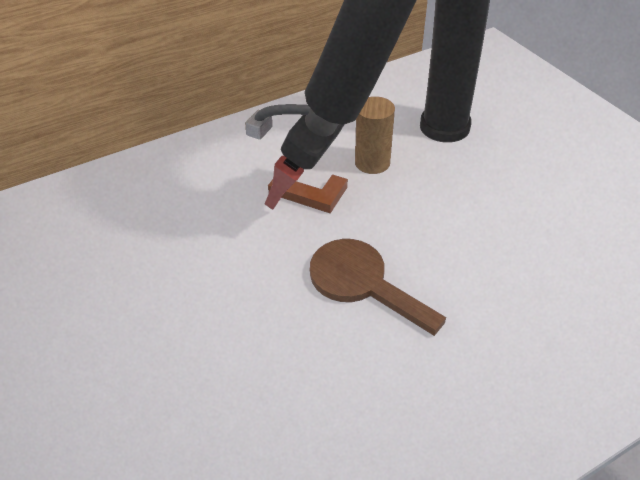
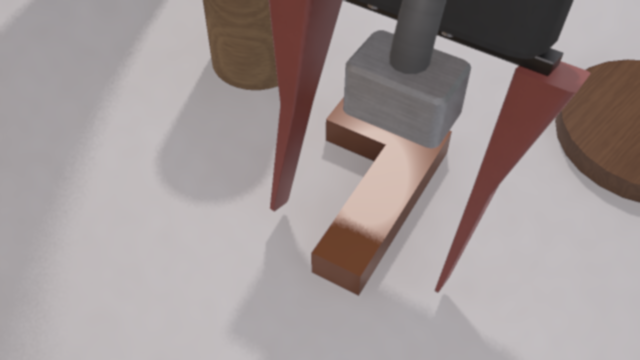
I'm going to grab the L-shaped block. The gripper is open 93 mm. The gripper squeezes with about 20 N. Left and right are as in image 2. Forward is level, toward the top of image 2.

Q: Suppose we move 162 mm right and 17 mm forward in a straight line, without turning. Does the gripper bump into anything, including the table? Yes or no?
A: Yes
